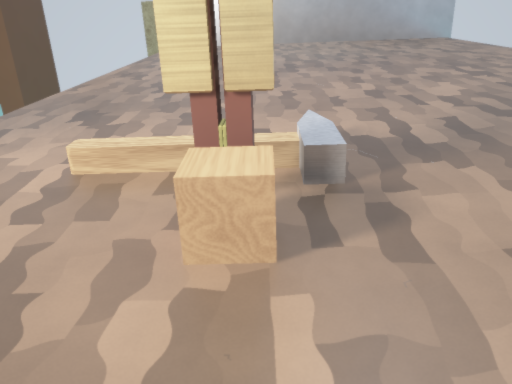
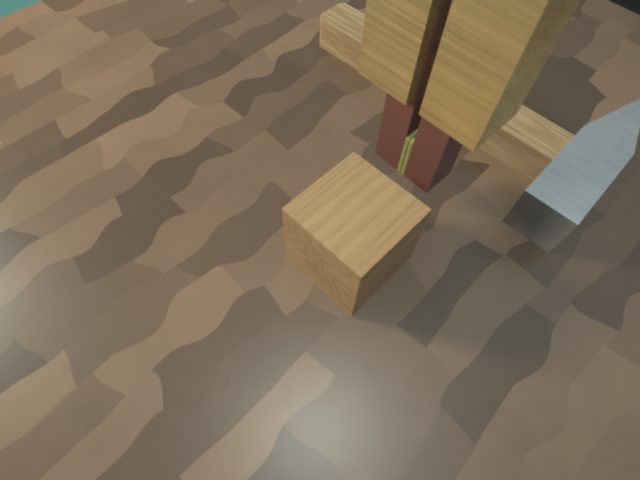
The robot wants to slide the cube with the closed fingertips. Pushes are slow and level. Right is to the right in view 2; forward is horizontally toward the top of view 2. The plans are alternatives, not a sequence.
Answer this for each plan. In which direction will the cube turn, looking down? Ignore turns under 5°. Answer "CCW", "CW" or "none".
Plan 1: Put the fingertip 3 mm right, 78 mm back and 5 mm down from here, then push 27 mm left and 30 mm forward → CW
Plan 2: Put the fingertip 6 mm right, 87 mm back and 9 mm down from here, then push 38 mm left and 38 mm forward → CW
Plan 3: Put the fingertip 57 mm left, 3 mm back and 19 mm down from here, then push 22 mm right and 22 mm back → none
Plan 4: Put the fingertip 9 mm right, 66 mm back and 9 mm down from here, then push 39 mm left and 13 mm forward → CW
